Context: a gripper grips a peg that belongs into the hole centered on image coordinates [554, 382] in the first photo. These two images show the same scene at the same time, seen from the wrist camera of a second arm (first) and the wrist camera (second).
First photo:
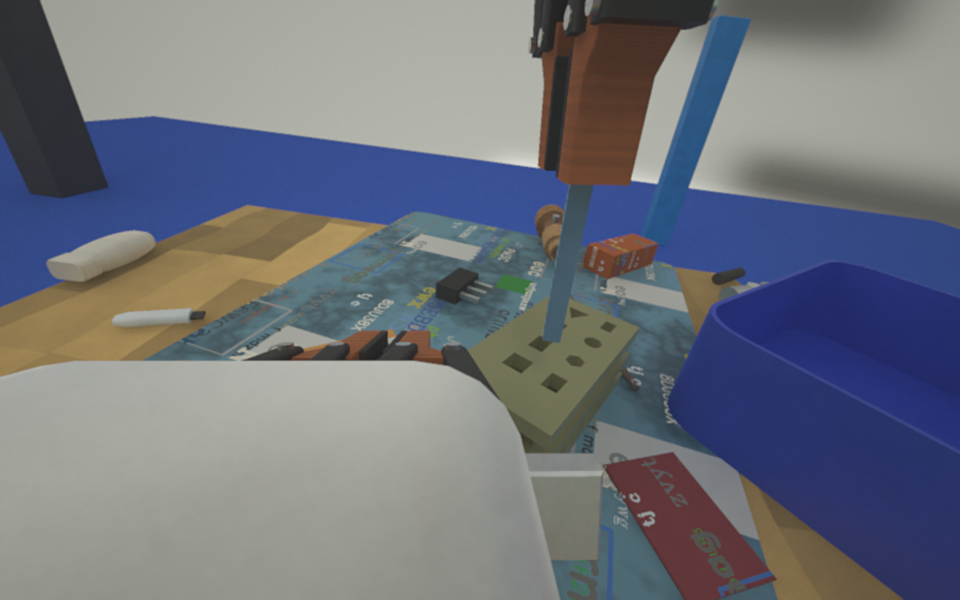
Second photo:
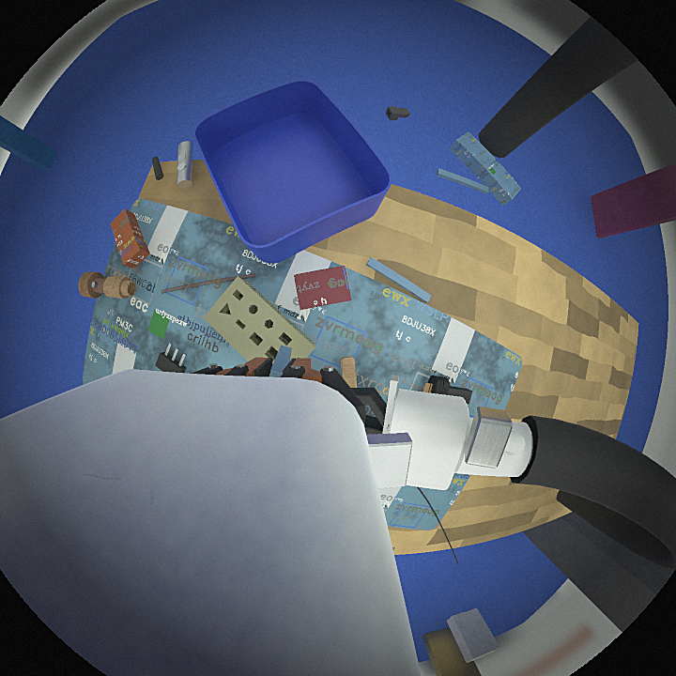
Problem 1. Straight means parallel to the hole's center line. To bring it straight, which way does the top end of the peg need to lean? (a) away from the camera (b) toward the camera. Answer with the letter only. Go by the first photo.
a
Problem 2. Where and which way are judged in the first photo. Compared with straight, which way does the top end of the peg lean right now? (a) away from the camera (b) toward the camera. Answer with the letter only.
b
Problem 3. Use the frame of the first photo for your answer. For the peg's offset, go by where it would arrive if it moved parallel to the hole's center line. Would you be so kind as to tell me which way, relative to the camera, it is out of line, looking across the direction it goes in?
Toward the camera
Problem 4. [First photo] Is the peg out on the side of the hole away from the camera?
No
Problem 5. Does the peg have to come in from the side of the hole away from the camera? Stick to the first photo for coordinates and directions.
No
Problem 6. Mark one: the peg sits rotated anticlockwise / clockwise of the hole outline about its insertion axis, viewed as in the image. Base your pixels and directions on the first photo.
anticlockwise
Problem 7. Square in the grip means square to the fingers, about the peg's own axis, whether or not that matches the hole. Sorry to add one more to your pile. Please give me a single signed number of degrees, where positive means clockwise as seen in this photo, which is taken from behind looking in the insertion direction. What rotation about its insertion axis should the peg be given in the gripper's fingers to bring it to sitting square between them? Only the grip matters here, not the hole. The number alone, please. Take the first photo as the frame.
-16.3
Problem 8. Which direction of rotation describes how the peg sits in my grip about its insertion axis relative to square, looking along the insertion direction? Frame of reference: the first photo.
Clockwise
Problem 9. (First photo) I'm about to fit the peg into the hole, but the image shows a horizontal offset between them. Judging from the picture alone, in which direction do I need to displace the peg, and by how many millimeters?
Right, 5.8 mm.
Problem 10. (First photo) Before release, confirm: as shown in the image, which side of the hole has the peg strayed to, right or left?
Left
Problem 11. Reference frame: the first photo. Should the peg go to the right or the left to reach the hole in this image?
The right
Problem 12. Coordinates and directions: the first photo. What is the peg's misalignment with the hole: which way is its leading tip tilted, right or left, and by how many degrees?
Right, 1.9 degrees
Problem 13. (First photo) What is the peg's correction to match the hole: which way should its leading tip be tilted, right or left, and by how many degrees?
Left, 1.9 degrees
